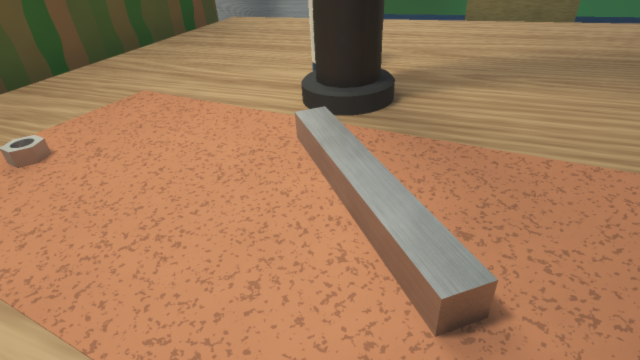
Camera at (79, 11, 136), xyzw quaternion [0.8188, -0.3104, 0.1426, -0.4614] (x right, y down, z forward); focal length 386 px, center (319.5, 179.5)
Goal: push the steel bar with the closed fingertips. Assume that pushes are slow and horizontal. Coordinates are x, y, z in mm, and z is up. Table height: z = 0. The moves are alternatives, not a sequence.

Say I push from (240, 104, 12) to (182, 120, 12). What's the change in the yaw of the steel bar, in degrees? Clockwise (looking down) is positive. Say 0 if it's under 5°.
26

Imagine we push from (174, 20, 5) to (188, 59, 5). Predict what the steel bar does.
It slides along with almost no turn.

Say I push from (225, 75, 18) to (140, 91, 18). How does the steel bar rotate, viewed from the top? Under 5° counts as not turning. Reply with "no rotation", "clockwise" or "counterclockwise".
clockwise

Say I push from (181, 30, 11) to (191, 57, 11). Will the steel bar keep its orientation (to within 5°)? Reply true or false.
true

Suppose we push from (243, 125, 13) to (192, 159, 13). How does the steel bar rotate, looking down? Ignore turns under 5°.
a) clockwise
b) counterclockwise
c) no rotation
a

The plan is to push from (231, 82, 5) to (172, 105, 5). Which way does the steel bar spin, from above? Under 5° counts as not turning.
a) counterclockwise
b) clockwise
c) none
b

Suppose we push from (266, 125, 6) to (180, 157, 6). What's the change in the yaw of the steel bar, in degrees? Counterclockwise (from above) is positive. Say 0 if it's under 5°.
-31

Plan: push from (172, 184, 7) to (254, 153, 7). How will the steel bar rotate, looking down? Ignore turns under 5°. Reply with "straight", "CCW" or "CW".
CW

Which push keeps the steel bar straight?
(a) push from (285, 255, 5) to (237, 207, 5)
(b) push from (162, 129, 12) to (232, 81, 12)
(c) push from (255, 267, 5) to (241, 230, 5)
(c)

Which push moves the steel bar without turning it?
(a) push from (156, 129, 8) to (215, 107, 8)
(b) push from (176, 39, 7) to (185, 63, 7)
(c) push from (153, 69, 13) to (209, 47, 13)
(b)
